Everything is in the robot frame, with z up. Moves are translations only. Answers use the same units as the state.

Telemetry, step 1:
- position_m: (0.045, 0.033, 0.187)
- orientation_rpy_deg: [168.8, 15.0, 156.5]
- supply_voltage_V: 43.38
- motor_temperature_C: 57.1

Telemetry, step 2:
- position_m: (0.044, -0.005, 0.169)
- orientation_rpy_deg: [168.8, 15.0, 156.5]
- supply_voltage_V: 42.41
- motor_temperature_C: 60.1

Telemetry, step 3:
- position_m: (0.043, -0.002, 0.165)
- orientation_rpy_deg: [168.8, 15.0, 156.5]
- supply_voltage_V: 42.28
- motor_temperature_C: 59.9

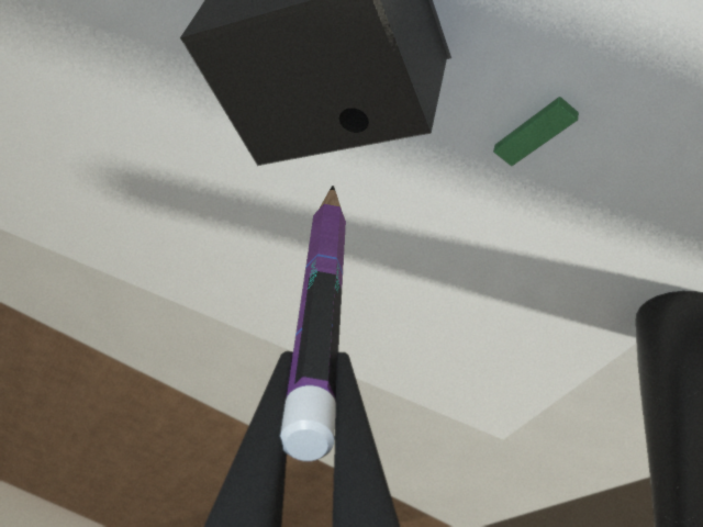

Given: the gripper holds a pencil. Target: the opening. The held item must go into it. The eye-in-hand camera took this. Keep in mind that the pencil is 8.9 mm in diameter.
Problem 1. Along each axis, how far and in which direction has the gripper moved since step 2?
(-0.001, 0.003, -0.004)
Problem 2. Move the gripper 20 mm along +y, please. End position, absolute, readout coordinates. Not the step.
(0.043, 0.018, 0.165)
